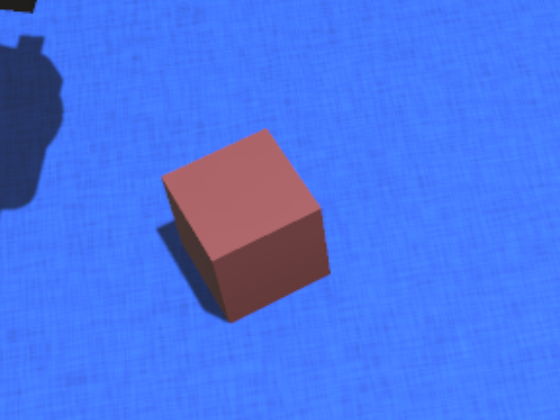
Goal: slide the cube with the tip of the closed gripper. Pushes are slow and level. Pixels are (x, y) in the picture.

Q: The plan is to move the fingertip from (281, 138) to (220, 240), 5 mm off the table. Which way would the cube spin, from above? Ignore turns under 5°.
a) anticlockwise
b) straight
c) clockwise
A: a
